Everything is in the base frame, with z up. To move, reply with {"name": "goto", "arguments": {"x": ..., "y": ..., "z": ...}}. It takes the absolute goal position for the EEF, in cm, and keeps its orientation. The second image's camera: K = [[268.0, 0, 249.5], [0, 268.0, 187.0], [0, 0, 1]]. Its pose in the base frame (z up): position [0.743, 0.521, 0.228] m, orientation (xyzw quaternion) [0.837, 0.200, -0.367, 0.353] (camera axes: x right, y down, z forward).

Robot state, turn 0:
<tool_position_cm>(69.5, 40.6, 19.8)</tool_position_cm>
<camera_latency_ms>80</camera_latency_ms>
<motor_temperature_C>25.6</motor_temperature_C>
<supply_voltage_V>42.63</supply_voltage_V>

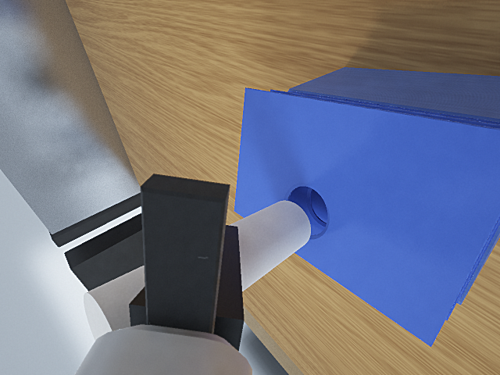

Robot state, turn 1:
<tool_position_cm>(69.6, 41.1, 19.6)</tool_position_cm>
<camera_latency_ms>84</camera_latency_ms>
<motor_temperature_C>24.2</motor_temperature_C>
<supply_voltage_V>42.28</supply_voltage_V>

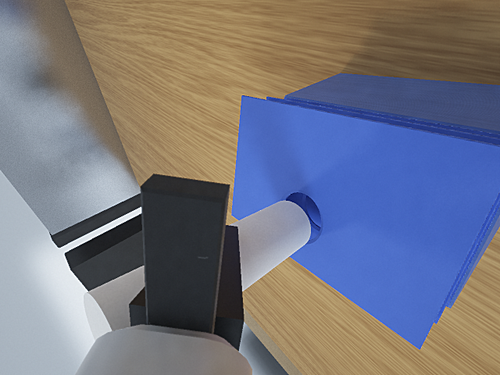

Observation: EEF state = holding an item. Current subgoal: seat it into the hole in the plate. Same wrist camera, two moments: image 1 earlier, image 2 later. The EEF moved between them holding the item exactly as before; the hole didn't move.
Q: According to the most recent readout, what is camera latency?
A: 84 ms
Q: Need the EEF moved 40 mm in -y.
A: {"name": "goto", "arguments": {"x": 69.6, "y": 37.1, "z": 19.6}}
